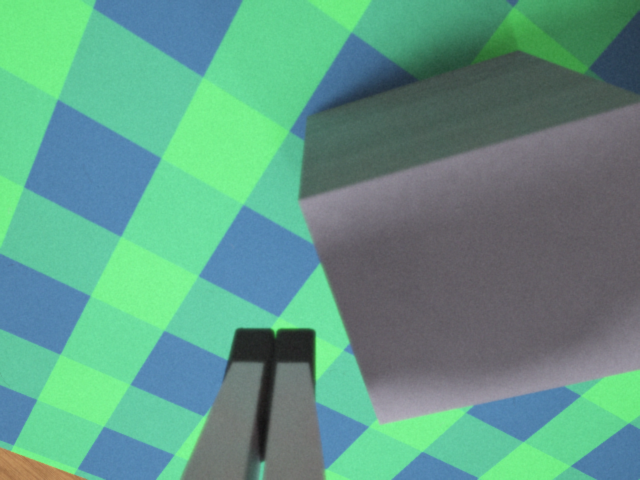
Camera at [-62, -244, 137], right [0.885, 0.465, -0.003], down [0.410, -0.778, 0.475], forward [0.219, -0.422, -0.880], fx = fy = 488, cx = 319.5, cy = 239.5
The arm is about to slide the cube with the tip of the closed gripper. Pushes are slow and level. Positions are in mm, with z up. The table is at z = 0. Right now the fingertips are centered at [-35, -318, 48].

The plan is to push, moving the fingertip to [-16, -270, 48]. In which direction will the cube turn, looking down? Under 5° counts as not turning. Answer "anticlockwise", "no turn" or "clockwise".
clockwise

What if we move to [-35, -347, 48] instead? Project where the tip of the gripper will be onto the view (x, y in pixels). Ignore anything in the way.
[228, 426]

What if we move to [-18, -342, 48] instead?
[296, 437]

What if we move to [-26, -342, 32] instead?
[273, 381]

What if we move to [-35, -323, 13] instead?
[278, 284]

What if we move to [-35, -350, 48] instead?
[225, 432]

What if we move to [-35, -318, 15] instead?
[285, 275]

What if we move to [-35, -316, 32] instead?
[285, 305]
